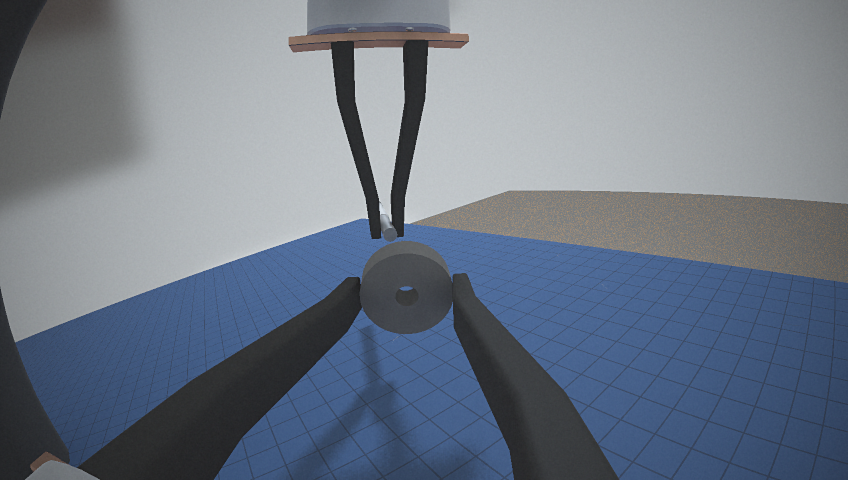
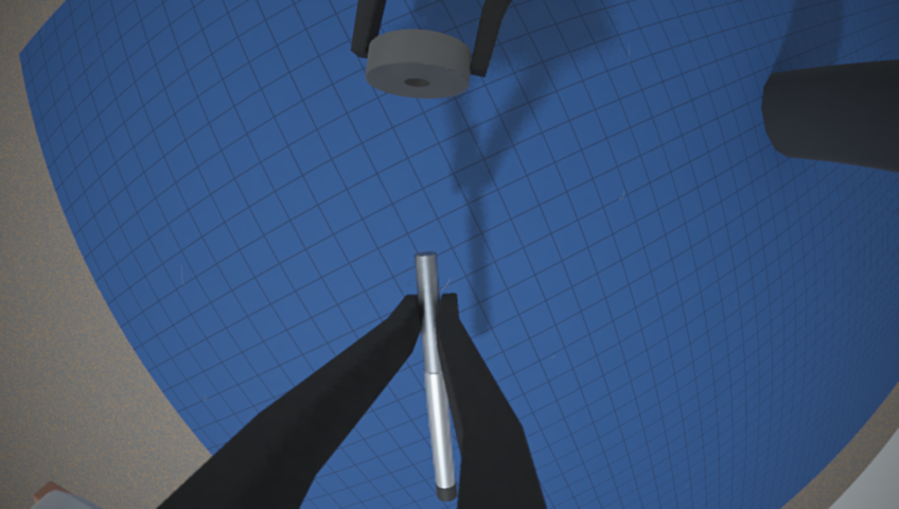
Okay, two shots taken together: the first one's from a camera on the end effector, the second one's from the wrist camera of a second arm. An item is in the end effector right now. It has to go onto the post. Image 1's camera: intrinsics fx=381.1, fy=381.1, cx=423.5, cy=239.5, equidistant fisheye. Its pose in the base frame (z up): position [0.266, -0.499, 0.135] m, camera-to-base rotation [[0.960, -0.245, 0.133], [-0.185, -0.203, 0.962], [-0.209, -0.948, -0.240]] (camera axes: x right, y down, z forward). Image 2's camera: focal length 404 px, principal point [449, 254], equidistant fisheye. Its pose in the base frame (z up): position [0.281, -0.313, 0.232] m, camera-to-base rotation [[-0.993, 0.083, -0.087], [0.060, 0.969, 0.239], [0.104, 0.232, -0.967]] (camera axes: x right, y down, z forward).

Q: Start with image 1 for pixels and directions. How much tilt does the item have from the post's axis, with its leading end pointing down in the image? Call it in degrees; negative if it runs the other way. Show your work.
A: Leading end at [406, 281]
10 mm back along its center line: [406, 292]
If it were straight, that would be at [409, 289]
The difference has a component of 3.6 px down in the image
At about 2.25 px/mm, that's 3.6 / 2.25 = 1.6 mm
Its rear end leans asin(1.6 / 10) = 9° that way, so its leading end points up in the image
Answer: -9
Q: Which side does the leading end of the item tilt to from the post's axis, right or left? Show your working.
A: Leading end at [406, 281]
10 mm back along its center line: [406, 292]
If it were straight, that would be at [409, 289]
The difference has a component of 2.9 px left
At about 2.4 px/mm, that's 2.9 / 2.4 = 1.2 mm
Its rear end leans asin(1.2 / 10) = 7° that way, so its leading end points right
Answer: right
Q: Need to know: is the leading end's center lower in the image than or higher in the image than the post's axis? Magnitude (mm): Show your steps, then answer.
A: Leading end at [406, 281], post at [390, 234]
Gap along the axis ≈ 63.4 mm
Pushed straight on, it lands at [390, 245]
Its miss has a component of 10.8 px down in the image
Scale that way ≈ 1.64 px/mm
Offset = 10.8 / 1.64 = 6.6 mm
Answer: lower, 6.6 mm
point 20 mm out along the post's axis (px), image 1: [394, 242]
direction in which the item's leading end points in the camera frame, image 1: [-0.07, -0.39, 0.92]
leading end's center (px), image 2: [416, 82]
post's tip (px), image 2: [425, 253]
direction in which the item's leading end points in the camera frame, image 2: [-0.07, 1.00, 0.06]
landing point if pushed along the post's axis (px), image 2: [428, 250]
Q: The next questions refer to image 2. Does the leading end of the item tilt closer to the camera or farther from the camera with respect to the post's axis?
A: closer
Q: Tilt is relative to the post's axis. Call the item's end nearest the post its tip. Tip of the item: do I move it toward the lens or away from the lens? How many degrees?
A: Away from the lens, 8°
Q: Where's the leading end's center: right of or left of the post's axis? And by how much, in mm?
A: right, 1.2 mm
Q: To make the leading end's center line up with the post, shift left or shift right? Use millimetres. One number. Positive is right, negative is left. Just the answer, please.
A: -1.2
